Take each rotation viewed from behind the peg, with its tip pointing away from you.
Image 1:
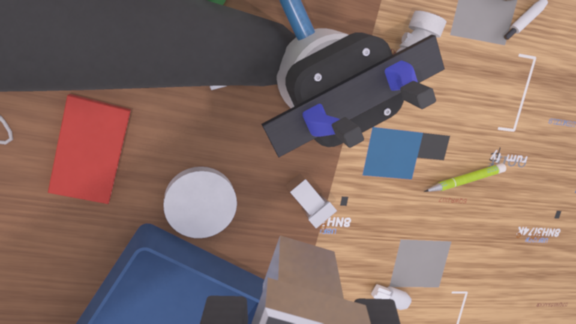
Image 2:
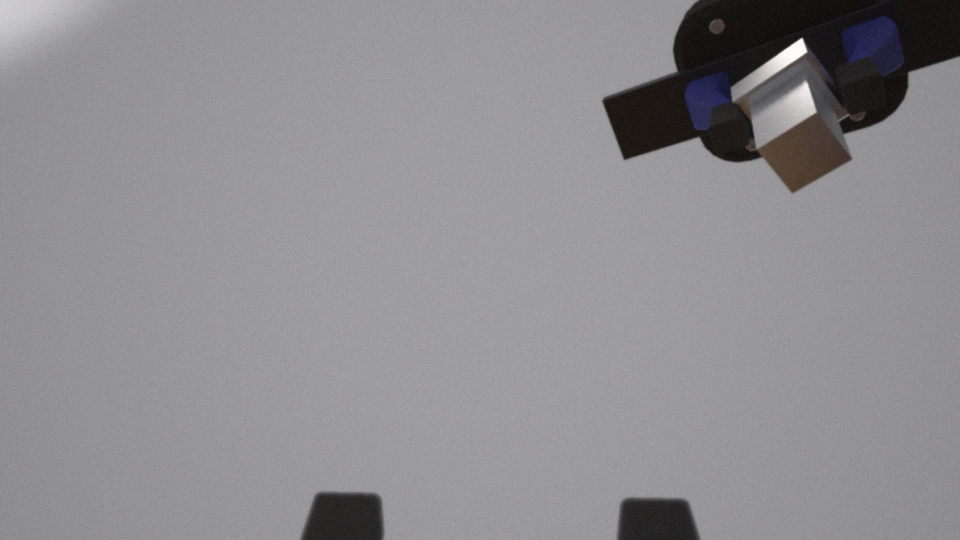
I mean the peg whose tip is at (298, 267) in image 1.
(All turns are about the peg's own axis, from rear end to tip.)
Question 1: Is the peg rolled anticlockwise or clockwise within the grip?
clockwise
